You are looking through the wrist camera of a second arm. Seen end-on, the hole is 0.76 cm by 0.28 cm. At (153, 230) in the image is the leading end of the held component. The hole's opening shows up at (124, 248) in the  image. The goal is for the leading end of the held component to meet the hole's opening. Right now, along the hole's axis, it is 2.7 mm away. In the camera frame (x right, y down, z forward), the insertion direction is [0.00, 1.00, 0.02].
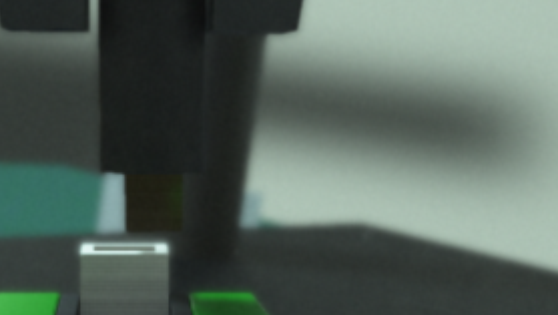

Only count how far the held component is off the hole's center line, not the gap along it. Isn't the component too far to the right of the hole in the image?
Yes
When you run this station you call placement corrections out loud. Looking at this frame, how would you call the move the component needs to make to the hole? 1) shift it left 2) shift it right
1
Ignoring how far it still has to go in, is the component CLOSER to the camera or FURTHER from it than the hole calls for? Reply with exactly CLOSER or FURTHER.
CLOSER
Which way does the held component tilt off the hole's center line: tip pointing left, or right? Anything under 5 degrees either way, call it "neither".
neither
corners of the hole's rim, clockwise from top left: (93, 246), (155, 246), (155, 250), (93, 250)
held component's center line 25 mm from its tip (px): (151, 23)
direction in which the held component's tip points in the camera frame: [0.01, 1.00, 0.06]
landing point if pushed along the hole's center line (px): (153, 252)
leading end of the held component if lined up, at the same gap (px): (124, 226)
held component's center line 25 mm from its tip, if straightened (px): (153, 23)
